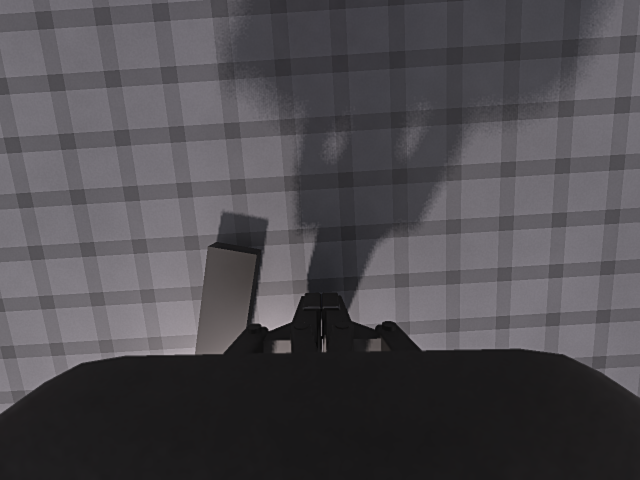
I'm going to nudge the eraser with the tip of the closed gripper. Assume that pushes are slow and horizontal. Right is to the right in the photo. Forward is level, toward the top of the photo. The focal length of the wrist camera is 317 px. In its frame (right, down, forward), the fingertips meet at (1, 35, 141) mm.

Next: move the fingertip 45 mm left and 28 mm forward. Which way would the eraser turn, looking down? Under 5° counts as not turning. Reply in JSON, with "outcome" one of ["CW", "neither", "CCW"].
{"outcome": "CCW"}
